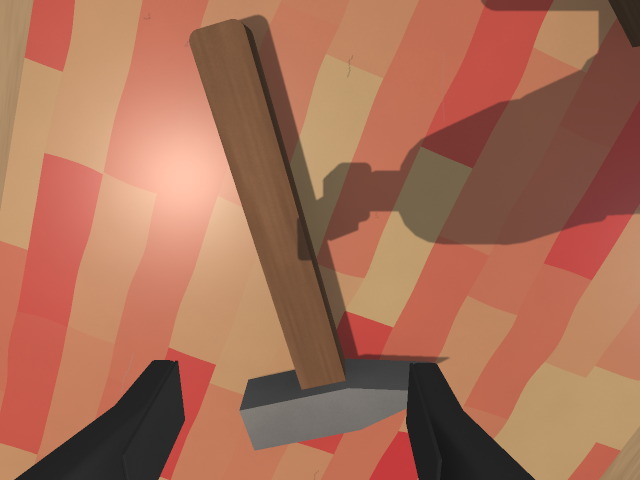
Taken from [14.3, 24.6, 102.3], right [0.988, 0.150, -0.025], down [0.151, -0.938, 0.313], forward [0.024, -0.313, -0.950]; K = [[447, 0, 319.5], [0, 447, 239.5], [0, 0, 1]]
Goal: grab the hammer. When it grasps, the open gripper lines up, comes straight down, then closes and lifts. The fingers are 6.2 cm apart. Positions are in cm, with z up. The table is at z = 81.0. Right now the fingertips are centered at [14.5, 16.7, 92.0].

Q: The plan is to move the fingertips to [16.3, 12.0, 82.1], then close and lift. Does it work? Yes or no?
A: Yes

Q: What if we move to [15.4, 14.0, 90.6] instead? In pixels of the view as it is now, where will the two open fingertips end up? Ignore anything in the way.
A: [217, 437] and [409, 440]

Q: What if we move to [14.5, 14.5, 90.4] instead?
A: [193, 417] and [385, 419]
